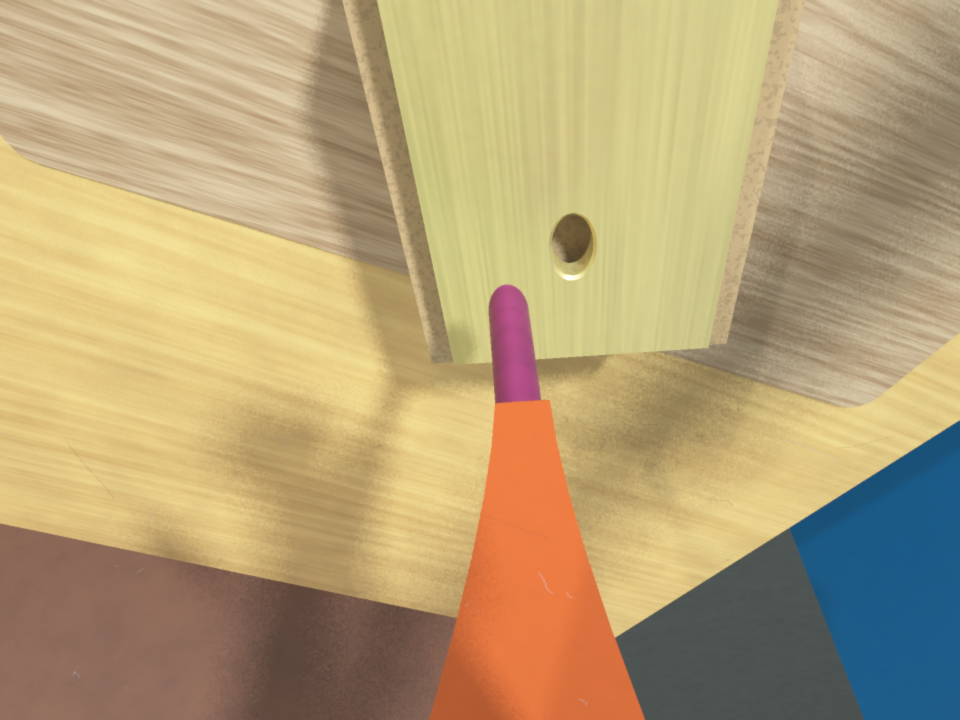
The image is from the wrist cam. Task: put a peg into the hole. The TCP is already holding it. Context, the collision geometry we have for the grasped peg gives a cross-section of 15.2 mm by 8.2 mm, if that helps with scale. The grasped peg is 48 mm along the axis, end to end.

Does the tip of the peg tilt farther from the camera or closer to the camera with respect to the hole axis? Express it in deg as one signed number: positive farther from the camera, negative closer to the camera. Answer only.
-3.5
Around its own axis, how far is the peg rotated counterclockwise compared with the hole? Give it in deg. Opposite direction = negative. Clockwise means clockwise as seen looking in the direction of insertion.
0.0
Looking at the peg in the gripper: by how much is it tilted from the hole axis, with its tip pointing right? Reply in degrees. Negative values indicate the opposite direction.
-3.3
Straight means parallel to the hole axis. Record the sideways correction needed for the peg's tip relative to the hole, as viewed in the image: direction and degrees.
Right, 3.3°
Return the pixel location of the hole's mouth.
(572, 248)
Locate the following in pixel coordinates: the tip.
(508, 313)
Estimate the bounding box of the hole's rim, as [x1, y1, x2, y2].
[551, 216, 593, 277]
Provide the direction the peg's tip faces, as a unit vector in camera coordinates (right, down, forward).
[-0.04, -0.73, 0.68]
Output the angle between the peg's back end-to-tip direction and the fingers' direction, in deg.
4.4
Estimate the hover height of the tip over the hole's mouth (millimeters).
23.0
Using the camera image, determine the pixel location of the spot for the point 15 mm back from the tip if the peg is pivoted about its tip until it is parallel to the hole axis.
(509, 365)
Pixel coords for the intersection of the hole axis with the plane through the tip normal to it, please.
(582, 311)
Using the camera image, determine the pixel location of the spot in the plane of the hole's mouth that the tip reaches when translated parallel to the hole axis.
(507, 249)
